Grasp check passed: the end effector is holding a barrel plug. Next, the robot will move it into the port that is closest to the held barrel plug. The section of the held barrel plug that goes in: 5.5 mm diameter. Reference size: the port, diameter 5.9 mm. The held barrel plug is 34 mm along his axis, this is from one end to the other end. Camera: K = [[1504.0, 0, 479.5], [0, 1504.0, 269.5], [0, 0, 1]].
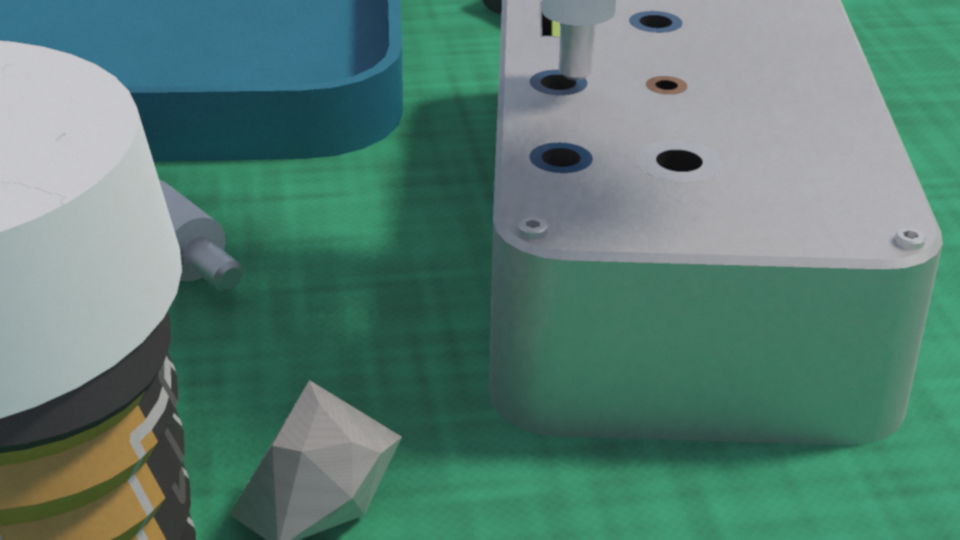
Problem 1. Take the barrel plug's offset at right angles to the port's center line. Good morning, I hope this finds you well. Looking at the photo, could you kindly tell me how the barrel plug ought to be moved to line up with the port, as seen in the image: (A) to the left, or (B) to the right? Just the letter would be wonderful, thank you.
A
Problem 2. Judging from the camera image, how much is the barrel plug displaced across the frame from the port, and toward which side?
2.6 mm toward the right
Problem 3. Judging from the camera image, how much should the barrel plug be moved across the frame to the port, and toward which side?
2.6 mm toward the left
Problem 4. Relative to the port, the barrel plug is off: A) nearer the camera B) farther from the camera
A
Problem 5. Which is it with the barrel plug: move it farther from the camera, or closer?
Move it farther from the camera, 1.4 mm.
